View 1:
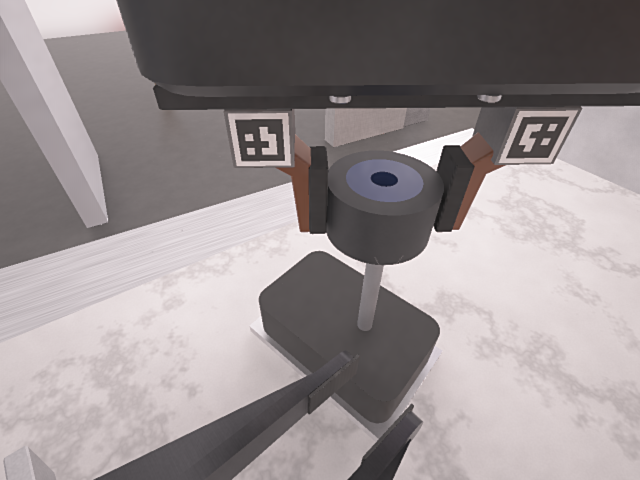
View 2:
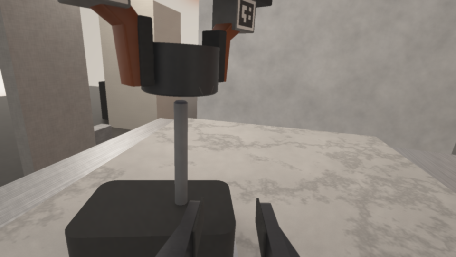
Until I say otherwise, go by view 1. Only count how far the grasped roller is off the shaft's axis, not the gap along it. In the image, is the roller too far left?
Yes

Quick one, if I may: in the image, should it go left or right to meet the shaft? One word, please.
right

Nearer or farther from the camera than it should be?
nearer

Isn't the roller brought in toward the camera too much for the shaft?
Yes

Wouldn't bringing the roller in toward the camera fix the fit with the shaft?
No
